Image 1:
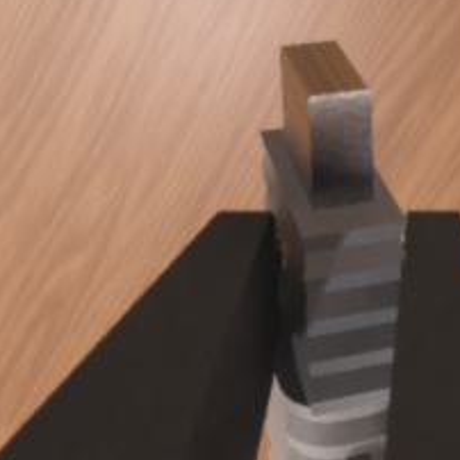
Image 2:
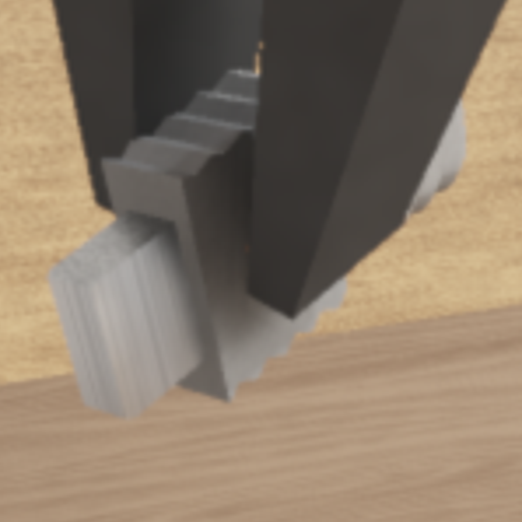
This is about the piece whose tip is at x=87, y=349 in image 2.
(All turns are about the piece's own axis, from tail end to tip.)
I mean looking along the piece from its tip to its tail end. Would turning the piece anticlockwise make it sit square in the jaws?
No
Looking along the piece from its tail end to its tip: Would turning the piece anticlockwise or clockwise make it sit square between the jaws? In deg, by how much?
Anticlockwise, 18 deg
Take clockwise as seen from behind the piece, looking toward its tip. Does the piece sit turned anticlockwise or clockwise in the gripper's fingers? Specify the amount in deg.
Clockwise, 18 deg
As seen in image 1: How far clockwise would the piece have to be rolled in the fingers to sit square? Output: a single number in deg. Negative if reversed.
18
